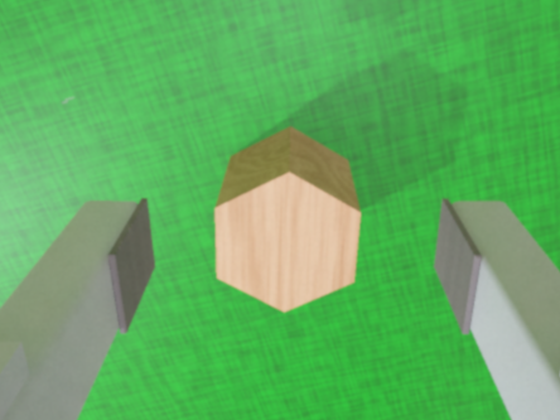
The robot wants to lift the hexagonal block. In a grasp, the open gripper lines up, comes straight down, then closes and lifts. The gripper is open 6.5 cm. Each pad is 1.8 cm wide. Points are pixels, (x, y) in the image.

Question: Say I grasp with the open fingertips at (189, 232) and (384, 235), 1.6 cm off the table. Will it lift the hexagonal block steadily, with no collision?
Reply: Yes
